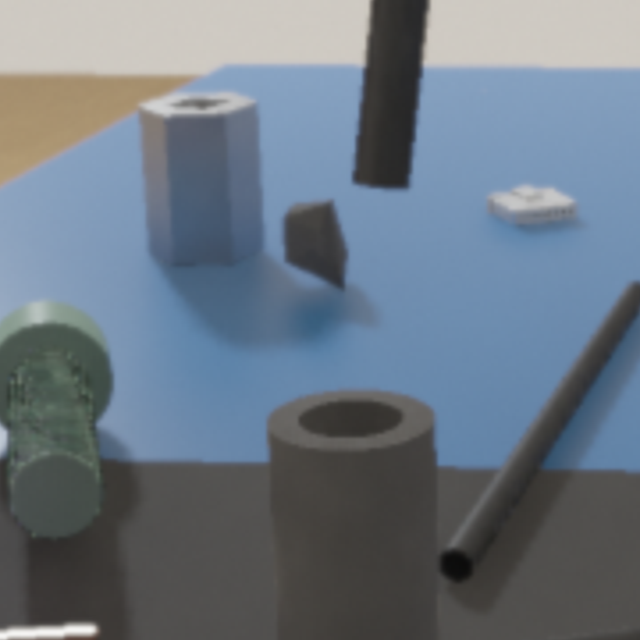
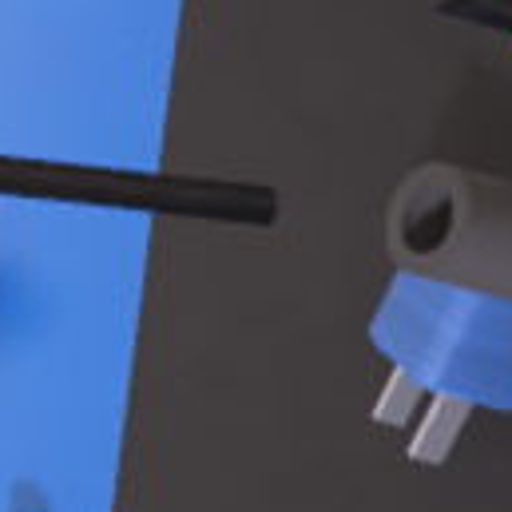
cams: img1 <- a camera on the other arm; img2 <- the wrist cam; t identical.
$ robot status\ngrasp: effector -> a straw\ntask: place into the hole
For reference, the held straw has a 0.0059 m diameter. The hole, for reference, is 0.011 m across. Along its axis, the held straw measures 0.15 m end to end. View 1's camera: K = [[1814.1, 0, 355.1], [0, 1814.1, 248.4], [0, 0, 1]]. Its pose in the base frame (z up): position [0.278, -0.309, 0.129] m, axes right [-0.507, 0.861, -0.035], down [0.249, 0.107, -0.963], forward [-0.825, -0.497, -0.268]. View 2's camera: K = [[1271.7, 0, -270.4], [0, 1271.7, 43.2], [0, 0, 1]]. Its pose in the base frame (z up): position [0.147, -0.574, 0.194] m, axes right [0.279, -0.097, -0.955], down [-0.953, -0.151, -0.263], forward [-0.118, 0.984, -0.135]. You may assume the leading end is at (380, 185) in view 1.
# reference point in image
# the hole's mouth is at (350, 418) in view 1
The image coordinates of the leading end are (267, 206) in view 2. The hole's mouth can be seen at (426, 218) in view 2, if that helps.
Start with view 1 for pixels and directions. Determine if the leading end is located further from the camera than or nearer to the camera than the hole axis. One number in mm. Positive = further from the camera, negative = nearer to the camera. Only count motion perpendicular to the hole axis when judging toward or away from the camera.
3.2
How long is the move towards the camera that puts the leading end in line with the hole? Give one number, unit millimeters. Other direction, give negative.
3.2
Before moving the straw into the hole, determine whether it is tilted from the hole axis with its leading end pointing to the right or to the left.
left
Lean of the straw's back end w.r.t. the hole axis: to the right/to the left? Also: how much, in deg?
right, 8 deg
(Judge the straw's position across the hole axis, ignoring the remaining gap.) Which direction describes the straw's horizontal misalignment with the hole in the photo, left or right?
Right
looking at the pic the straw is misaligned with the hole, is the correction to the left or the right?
to the left
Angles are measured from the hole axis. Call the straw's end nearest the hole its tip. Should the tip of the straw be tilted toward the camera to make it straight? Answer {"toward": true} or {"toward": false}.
{"toward": false}
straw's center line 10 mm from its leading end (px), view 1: (391, 86)
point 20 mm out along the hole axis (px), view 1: (343, 230)
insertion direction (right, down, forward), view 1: [0.03, 0.96, 0.27]
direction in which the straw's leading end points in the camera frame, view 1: [-0.10, 0.98, 0.17]
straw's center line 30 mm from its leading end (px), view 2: (71, 183)
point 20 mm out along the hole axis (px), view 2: (307, 185)
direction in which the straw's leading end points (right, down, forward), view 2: [0.99, 0.12, 0.05]
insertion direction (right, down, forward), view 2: [0.96, 0.26, 0.13]
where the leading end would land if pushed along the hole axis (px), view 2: (408, 244)
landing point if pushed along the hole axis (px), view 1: (387, 406)
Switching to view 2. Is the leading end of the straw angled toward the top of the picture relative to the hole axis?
yes
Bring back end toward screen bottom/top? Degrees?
Toward screen top, 8°
